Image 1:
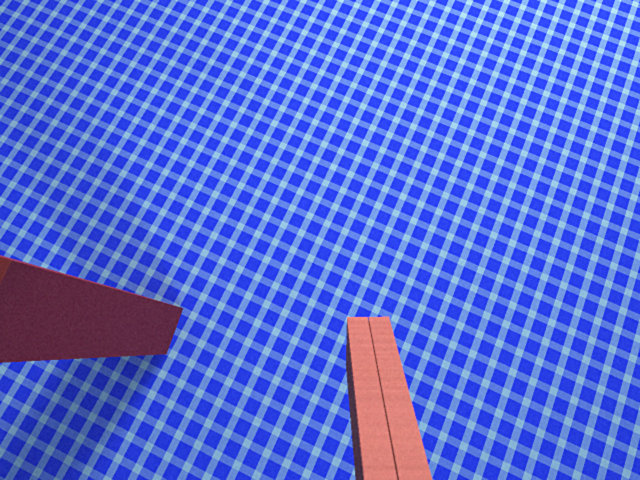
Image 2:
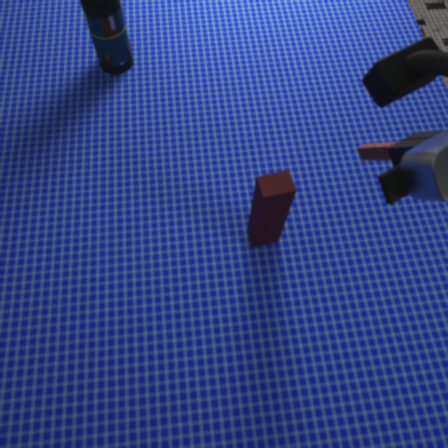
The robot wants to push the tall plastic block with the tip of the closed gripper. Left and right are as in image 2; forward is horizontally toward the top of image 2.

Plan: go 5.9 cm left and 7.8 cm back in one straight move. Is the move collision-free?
Yes.
